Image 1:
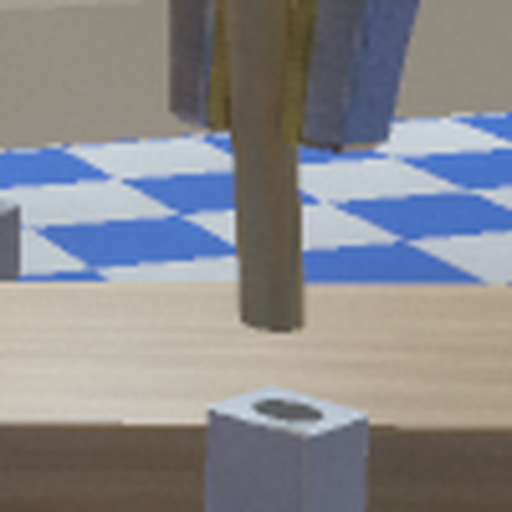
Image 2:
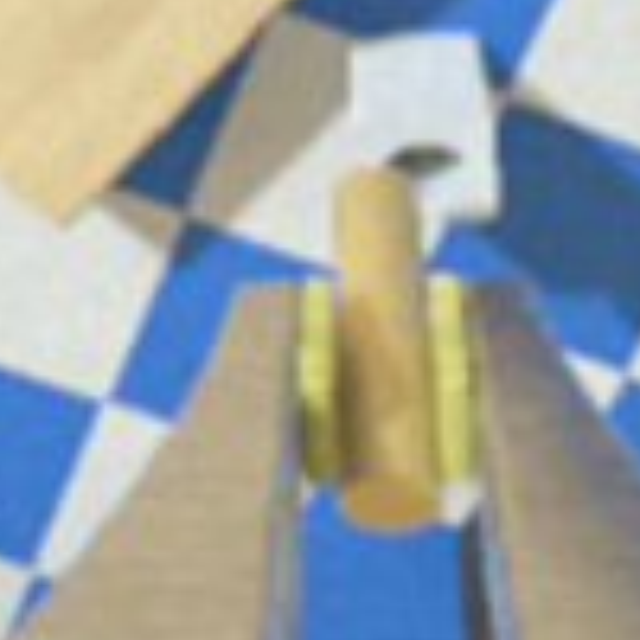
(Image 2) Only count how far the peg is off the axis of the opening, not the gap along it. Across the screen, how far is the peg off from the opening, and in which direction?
5.0 mm to the left
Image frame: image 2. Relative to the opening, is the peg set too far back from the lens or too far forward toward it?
Too far forward toward the lens, 3.2 mm.
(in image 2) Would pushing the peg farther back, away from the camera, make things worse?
No
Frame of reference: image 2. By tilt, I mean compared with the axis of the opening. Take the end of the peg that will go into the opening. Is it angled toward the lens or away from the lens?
Toward the lens
